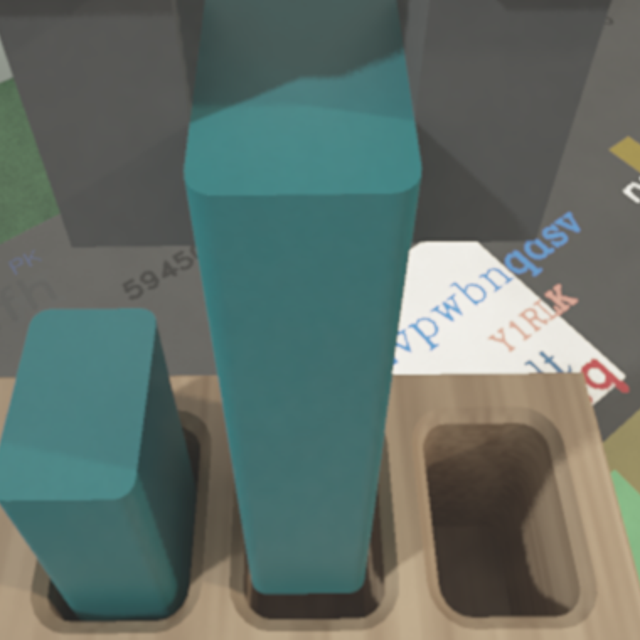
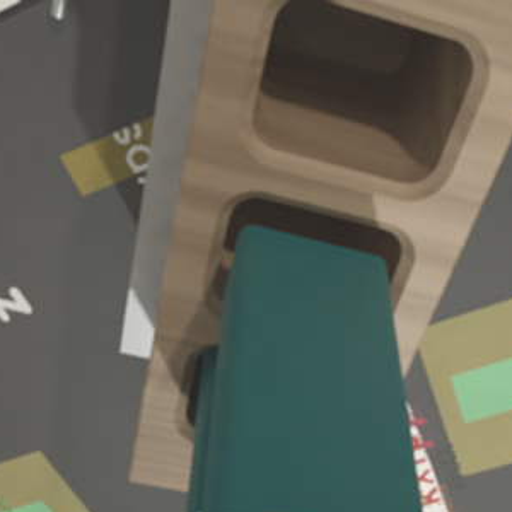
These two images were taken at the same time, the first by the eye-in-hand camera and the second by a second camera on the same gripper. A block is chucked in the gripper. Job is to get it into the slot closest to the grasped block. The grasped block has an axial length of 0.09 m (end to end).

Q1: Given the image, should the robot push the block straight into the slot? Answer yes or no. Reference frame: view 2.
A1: Yes. It's lined up and straight, so guide it straight in.
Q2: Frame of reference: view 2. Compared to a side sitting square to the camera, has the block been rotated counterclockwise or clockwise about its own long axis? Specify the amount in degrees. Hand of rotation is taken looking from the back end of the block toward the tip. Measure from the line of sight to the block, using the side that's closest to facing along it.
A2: Clockwise, 17 deg
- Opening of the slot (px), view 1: [313, 509]
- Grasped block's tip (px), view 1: [307, 504]
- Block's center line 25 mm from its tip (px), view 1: [306, 434]
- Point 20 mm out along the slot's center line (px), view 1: [314, 456]
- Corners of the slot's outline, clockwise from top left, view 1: [248, 420], [374, 419], [388, 614], [241, 616]
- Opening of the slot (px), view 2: [306, 277]
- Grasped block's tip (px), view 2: [303, 285]
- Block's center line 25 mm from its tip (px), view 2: [305, 374]
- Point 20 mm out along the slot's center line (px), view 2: [309, 345]
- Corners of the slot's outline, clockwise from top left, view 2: [234, 196], [411, 241], [369, 346], [208, 310]
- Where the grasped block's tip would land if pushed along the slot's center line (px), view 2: [303, 281]
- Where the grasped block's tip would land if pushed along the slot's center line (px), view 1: [306, 507]
